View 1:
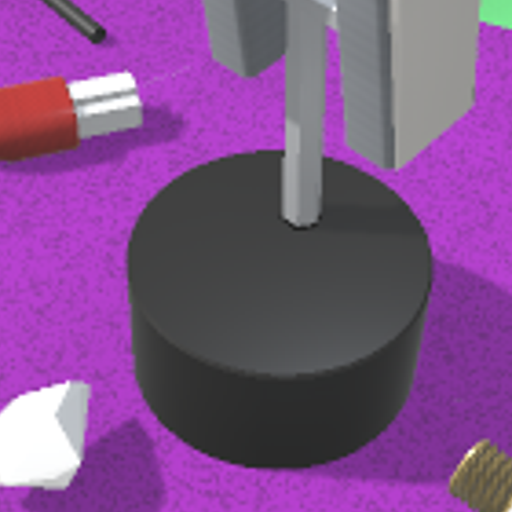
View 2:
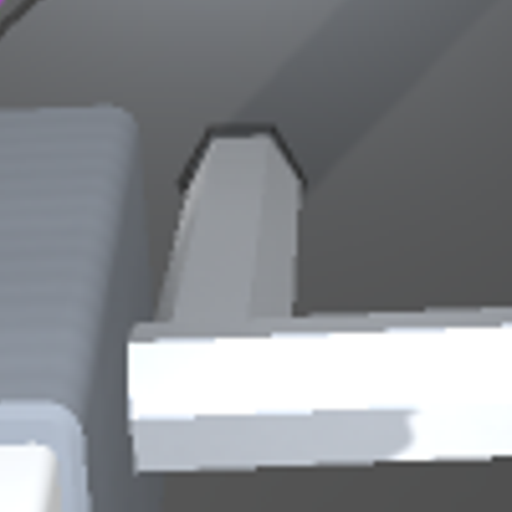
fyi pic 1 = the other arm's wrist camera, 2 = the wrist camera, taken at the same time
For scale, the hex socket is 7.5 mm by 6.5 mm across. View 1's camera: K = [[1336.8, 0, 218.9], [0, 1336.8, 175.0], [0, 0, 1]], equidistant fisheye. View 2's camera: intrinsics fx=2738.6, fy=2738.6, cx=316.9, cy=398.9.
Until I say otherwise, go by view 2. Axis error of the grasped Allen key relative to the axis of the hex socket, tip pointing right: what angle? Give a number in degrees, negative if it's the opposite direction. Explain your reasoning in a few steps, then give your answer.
Tip at x=244, y=183
50 mm back along its center line: x=211, y=392
If it were straight, that would be at x=256, y=395
The difference has a component of 44.7 px left
At about 21.56 px/mm, that's 44.7 / 21.56 = 2.1 mm
Its back end leans asin(2.1 / 50) = 2° that way, so its tip points right
=> 2
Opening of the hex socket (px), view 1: x=301, y=215
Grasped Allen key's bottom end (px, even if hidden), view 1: x=301, y=215
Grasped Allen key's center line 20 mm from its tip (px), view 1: x=304, y=132
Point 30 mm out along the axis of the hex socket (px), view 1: x=309, y=93
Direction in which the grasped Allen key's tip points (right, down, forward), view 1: [0.02, 0.74, 0.68]
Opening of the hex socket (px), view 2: x=242, y=183
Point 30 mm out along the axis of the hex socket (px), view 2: x=248, y=293
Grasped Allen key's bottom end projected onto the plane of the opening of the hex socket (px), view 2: x=244, y=182
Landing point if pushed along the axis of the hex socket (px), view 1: x=301, y=216
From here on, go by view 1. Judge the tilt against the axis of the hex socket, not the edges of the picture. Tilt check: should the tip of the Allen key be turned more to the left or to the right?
left
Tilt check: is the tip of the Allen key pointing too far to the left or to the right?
right
